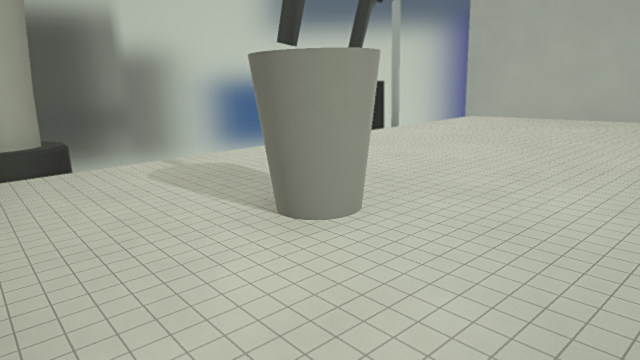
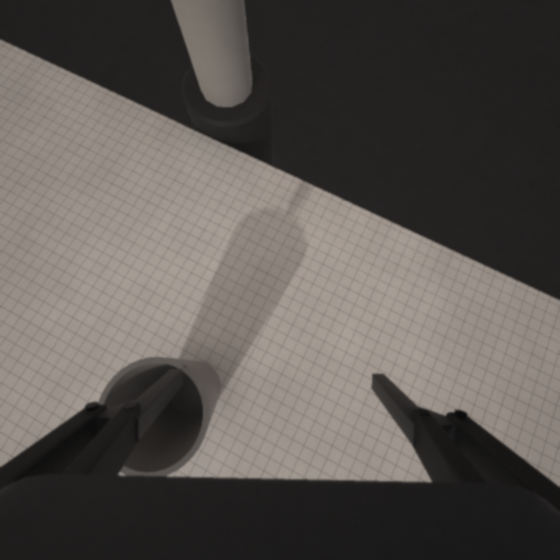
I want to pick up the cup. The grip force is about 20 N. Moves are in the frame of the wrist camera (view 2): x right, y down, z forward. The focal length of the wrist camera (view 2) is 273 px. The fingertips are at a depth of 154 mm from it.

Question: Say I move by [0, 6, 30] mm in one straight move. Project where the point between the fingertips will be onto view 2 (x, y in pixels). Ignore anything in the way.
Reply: [277, 371]

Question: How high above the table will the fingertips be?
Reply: 55 mm

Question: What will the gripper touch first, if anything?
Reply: The cup
